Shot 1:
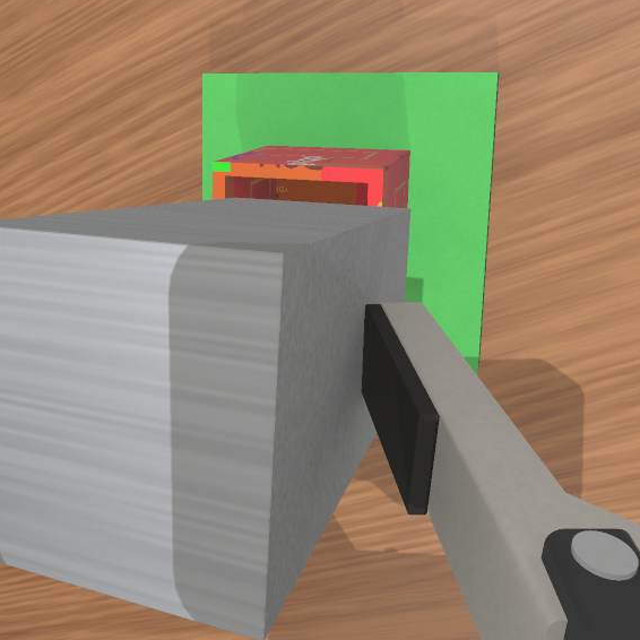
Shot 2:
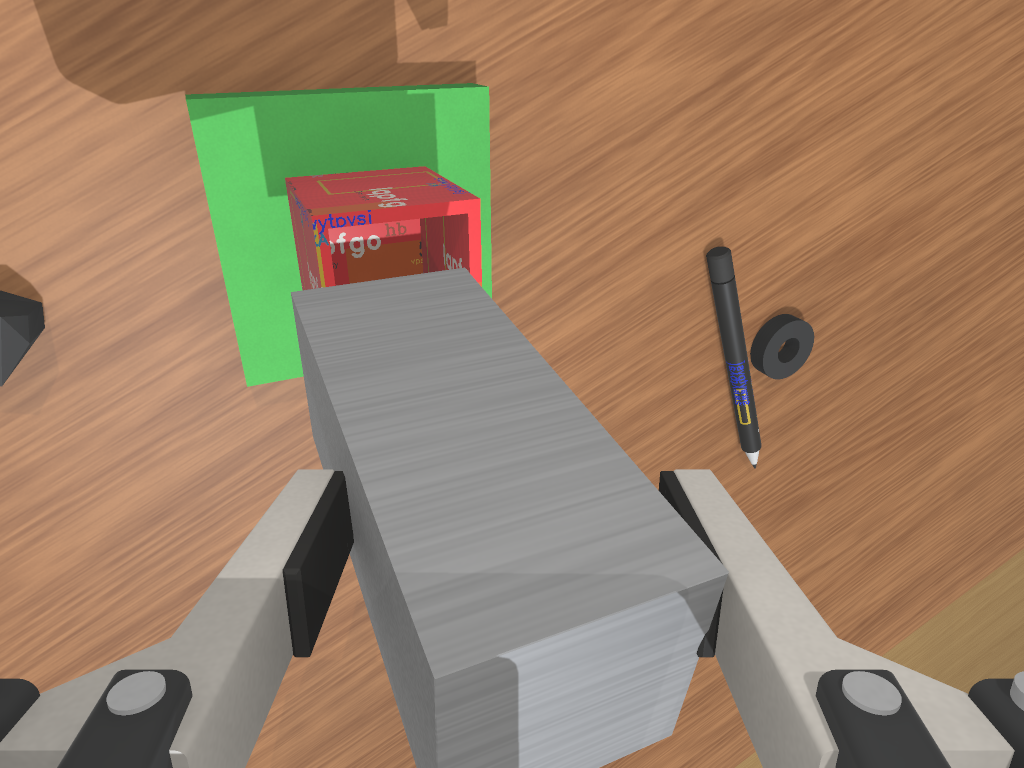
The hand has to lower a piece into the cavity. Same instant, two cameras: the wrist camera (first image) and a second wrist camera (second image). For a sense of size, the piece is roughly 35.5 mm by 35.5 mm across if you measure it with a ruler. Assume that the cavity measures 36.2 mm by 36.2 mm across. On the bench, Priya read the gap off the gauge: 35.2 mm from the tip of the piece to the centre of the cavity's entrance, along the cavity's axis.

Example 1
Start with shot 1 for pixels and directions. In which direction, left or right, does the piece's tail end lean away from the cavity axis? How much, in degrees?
0°

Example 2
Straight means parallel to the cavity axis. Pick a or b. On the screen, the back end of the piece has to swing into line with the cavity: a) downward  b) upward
a

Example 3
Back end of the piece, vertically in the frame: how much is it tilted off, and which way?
7°, up

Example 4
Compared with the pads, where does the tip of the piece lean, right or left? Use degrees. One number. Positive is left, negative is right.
-23
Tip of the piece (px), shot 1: (314, 290)
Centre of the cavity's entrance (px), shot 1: (292, 250)
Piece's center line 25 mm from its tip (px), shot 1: (278, 311)
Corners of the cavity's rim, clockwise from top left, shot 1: (224, 175), (368, 183), (362, 329), (224, 311)
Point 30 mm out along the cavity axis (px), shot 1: (254, 280)
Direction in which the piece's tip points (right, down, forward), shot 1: [0.40, -0.05, 0.92]
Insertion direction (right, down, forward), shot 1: [0.39, -0.17, 0.90]
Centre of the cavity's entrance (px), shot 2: (405, 289)
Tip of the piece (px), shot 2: (386, 354)
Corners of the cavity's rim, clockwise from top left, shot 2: (328, 228), (468, 213), (471, 340), (345, 362)
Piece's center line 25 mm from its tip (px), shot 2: (422, 420)
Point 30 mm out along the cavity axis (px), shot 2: (442, 331)
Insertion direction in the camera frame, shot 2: [-0.39, -0.44, 0.81]
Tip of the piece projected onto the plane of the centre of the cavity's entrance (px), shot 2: (351, 299)
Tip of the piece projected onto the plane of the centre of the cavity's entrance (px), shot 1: (349, 253)

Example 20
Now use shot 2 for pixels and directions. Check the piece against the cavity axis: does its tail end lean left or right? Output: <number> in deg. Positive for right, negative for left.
0
